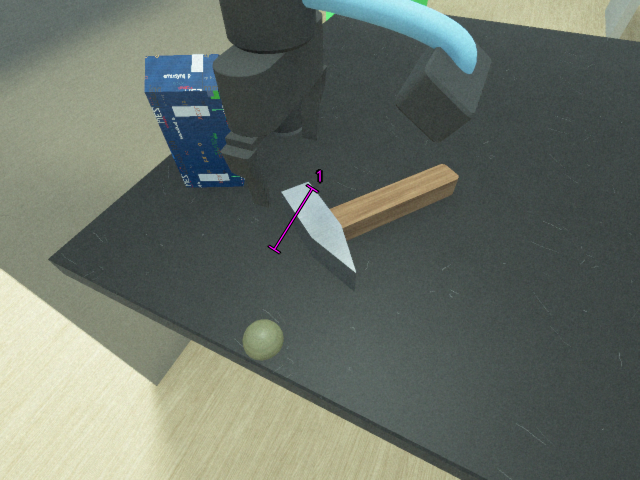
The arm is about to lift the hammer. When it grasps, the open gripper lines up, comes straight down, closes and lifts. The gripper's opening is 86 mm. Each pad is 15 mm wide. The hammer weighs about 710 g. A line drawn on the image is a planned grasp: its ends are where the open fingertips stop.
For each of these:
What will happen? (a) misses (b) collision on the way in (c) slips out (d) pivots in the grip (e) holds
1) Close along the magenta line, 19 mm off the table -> d
